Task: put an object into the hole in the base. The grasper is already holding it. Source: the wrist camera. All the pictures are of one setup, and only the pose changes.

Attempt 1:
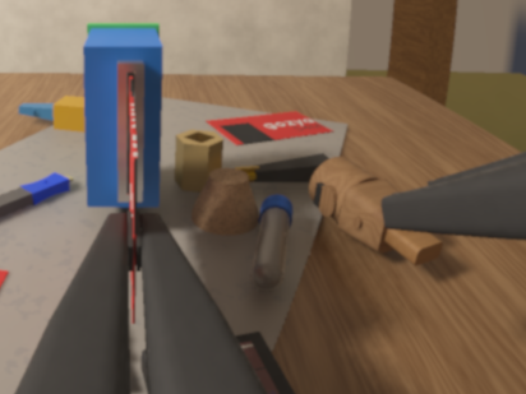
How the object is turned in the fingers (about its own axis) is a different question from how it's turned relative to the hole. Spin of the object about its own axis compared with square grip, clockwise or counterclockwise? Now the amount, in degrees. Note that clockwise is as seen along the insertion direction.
0.0°

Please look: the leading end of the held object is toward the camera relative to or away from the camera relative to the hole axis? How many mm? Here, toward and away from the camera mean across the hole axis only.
0 mm

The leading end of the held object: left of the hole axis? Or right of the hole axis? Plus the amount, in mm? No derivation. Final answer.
0 mm

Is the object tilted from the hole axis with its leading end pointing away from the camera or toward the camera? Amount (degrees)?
0.0°

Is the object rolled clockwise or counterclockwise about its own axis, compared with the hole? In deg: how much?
0.0°
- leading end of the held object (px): [130, 137]
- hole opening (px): [130, 136]

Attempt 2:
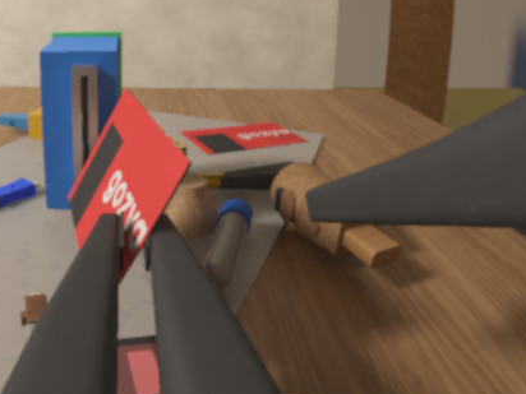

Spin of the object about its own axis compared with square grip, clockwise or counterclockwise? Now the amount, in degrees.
28.2° clockwise

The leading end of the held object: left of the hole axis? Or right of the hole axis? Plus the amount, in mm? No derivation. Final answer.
5 mm right

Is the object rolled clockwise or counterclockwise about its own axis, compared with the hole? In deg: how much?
28.2° clockwise
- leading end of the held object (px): [97, 144]
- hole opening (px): [85, 138]

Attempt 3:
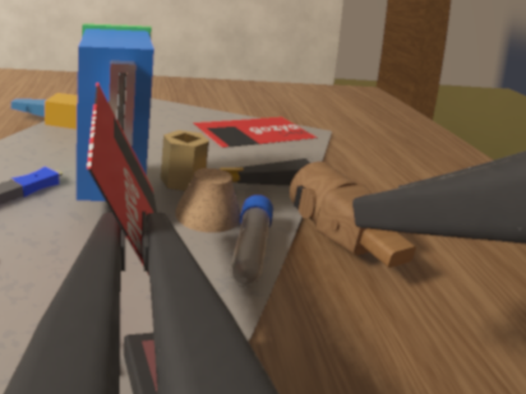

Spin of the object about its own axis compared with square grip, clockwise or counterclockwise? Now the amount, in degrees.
25.6° counterclockwise

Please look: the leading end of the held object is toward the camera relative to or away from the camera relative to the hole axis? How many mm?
2 mm toward

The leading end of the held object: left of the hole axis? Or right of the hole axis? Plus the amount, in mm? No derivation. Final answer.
2 mm right

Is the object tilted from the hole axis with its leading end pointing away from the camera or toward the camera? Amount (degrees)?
0.0°

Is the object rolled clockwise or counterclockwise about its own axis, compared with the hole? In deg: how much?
28.1° counterclockwise
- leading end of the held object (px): [125, 138]
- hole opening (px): [120, 133]

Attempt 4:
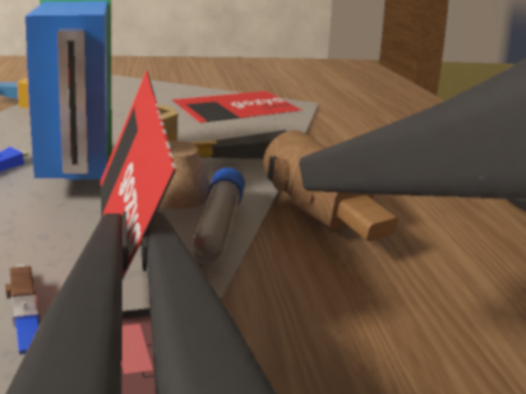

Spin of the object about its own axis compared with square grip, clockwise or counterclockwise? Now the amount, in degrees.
20.6° clockwise

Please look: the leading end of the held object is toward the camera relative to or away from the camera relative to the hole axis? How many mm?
6 mm away

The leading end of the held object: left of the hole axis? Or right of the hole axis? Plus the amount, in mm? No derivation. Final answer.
23 mm right

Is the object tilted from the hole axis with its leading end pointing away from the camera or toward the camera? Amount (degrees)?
2.3° toward

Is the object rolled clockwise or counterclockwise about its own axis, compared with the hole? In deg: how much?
20.6° clockwise
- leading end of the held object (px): [123, 128]
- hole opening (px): [72, 105]

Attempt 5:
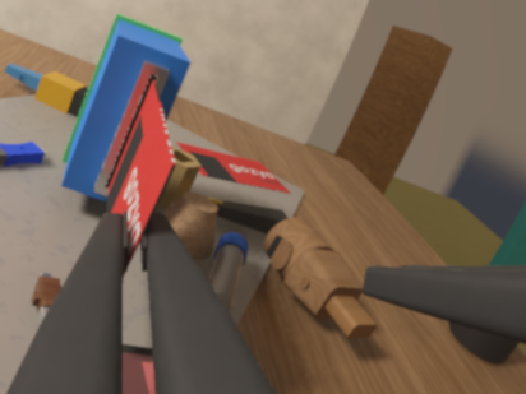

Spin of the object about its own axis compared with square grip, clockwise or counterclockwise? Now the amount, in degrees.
20.8° clockwise

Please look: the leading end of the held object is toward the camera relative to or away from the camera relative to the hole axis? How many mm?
0 mm

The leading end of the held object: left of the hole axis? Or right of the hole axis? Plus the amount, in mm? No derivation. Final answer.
0 mm

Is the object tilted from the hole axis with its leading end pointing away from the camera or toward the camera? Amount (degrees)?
0.0°

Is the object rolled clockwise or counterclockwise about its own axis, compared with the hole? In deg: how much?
0.0°
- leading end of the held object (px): [130, 137]
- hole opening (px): [130, 134]

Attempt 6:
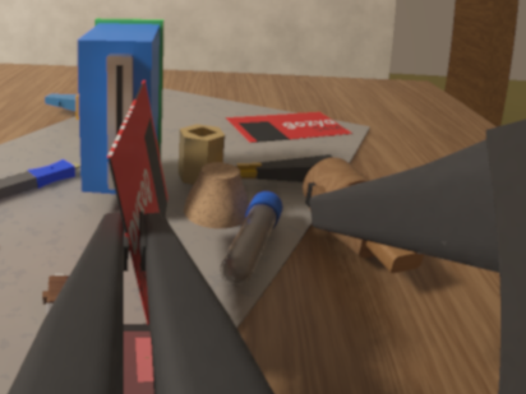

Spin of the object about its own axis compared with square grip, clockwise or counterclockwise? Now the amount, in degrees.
11.7° counterclockwise

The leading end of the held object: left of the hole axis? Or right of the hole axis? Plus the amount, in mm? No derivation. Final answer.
17 mm right

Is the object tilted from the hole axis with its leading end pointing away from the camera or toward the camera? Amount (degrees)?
1.3° away

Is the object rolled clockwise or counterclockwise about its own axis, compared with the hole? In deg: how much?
11.9° counterclockwise
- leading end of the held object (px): [156, 141]
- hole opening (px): [119, 126]

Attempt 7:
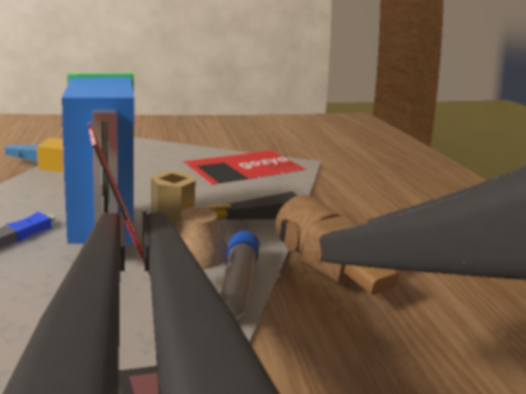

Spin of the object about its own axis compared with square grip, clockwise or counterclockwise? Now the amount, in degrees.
22.5° counterclockwise

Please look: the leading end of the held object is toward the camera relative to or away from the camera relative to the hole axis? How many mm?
6 mm toward

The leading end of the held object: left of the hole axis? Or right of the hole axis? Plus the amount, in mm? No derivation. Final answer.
3 mm right

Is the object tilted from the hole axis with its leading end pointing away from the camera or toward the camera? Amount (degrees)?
11.1° away

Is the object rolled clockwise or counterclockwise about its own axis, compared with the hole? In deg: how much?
21.9° counterclockwise
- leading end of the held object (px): [113, 180]
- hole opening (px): [105, 179]

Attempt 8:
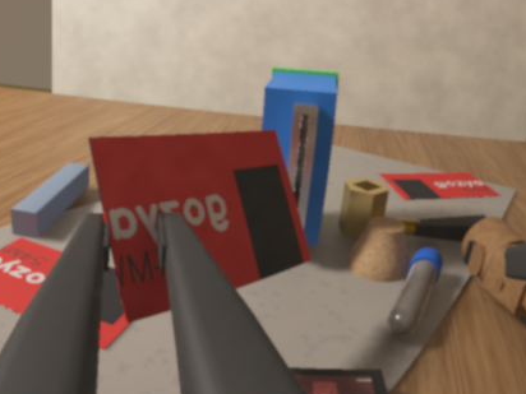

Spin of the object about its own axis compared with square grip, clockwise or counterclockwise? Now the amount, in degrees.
21.1° counterclockwise

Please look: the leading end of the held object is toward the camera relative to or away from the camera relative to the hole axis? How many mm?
3 mm toward

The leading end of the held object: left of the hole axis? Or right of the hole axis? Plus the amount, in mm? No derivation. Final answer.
1 mm left

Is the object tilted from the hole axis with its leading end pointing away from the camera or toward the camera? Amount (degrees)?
5.4° away

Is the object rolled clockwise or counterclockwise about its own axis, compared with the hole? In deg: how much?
30.5° counterclockwise
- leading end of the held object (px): [293, 194]
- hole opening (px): [299, 174]
